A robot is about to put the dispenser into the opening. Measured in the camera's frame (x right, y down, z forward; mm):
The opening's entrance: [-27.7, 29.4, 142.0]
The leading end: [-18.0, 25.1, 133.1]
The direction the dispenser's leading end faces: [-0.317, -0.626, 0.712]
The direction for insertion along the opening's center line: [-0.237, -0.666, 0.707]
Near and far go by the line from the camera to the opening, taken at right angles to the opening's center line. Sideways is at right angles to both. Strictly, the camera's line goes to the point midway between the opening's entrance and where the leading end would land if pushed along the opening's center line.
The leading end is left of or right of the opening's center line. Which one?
right
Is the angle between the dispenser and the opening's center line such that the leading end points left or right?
left
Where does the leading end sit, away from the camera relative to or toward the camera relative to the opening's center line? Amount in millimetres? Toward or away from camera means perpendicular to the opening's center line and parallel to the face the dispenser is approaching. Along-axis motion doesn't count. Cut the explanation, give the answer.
toward, 9.4 mm
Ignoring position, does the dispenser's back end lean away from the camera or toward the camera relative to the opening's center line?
toward
